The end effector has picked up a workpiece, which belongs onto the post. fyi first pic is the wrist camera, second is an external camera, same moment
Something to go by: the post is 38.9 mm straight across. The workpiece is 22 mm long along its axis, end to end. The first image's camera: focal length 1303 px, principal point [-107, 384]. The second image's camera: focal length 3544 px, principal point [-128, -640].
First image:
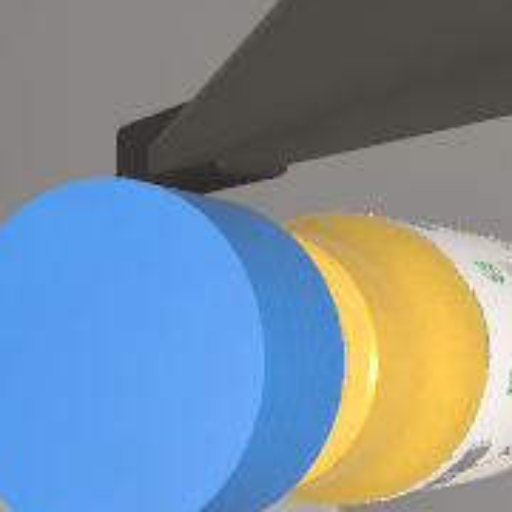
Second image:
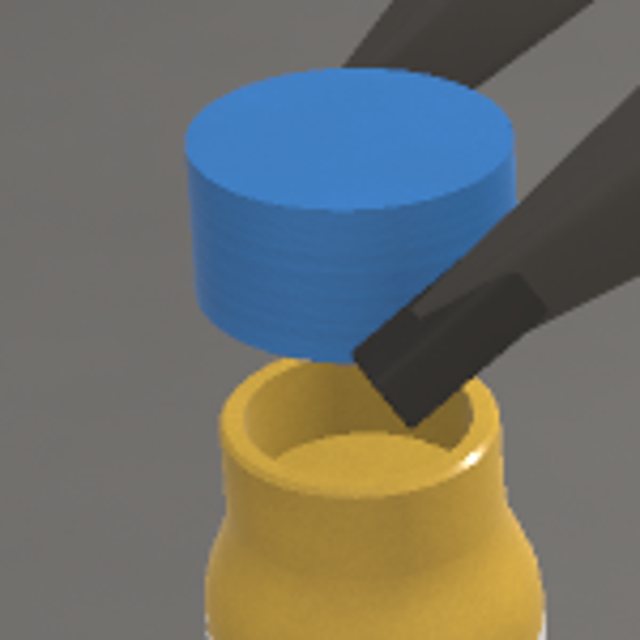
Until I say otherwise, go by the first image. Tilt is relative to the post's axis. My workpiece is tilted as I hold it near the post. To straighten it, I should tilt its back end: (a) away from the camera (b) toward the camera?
a

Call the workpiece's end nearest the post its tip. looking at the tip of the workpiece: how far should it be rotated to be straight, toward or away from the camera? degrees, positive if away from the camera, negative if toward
-1.8°

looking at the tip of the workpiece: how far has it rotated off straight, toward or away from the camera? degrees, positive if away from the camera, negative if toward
+1.8°

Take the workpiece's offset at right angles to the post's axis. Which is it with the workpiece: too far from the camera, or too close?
Too close to the camera, 1.4 mm.

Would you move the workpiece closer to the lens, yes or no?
No

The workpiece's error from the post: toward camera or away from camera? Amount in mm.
Toward camera, 1.4 mm.
